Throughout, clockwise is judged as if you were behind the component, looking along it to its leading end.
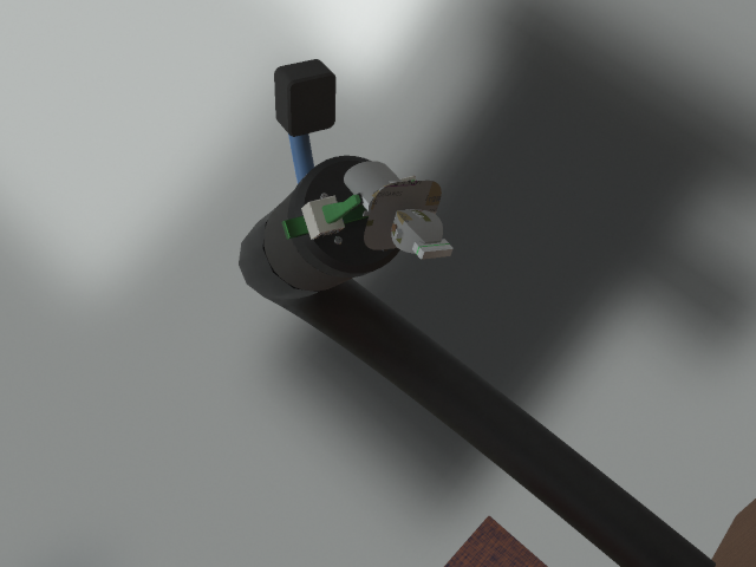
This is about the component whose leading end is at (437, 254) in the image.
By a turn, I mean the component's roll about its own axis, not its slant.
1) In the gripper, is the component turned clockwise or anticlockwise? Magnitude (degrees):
anticlockwise, 12°
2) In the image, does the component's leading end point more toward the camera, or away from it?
toward
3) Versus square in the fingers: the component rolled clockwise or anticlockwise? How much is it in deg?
anticlockwise, 12°
